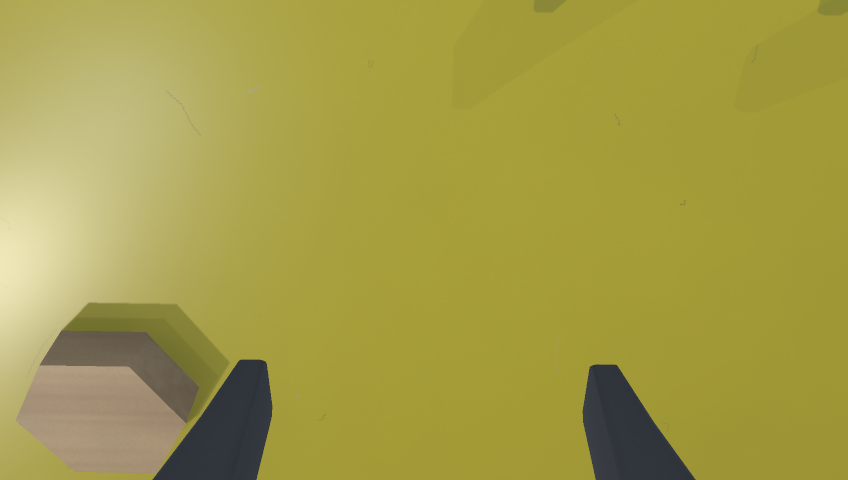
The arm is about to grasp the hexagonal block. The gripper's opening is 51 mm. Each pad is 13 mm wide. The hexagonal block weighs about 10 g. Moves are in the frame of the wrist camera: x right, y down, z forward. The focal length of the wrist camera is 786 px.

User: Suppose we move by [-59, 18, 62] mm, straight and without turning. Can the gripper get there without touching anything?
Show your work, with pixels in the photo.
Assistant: Path of the gripper's tip: [427, 387] to [178, 412]
Height above the table: 64 mm to 22 mm
Nothing is in the way.
Answer: Yes.

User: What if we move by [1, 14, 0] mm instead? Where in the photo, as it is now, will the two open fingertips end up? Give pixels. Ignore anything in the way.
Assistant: [273, 471] and [589, 476]

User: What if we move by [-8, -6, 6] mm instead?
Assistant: [226, 341] and [529, 345]
